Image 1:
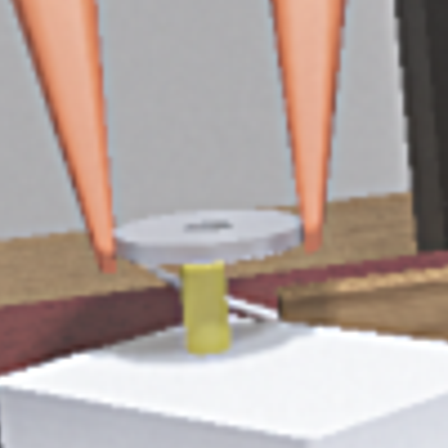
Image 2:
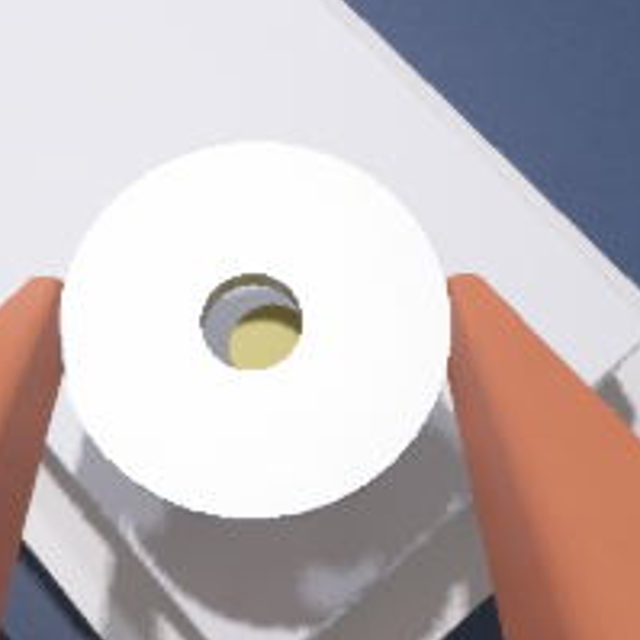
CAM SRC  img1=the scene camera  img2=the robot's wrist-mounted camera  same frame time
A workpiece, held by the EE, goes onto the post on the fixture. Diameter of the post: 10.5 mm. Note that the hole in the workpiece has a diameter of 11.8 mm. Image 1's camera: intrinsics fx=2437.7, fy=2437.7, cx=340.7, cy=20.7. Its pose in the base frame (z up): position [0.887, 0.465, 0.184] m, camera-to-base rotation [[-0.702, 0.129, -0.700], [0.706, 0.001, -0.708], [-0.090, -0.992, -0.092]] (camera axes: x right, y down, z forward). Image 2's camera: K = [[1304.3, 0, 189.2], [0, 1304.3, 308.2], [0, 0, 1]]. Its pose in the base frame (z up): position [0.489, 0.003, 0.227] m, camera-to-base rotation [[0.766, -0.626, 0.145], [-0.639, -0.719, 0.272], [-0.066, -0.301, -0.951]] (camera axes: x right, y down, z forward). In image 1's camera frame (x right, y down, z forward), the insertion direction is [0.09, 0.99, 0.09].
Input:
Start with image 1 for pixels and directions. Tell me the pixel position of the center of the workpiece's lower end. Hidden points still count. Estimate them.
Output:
(209, 245)
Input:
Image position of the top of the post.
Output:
(201, 266)
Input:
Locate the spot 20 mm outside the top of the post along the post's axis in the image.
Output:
(193, 182)
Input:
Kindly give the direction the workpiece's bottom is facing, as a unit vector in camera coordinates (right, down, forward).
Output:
[0.06, 0.99, 0.09]
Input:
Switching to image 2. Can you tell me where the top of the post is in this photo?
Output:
(273, 346)
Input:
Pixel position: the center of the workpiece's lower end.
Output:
(253, 333)
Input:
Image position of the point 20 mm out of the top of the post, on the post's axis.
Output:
(272, 294)
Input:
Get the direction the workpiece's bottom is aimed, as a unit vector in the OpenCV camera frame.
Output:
[0.10, 0.30, 0.95]
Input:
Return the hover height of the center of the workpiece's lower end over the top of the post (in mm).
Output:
4.7
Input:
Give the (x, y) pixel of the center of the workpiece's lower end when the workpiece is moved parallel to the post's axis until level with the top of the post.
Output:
(254, 344)
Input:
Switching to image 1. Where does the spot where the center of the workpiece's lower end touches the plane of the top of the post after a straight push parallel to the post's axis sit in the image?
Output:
(211, 265)
